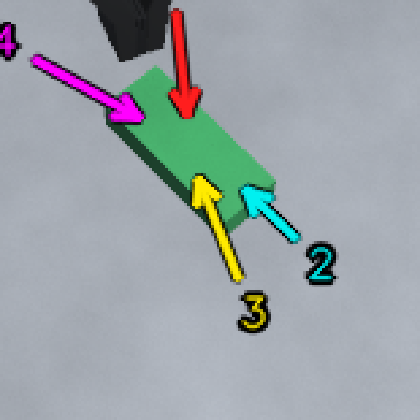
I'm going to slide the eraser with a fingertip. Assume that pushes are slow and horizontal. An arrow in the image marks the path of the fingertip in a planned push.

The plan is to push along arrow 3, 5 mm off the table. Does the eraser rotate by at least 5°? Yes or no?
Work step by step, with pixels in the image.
The push goes from [238, 277] to [199, 180].
In the image, it goes mostly up.
The center of mass is at [188, 151].
The push's line passes through the center of mass.
Pushing up, through the center of mass, slides it with almost no turn.
Answer: No
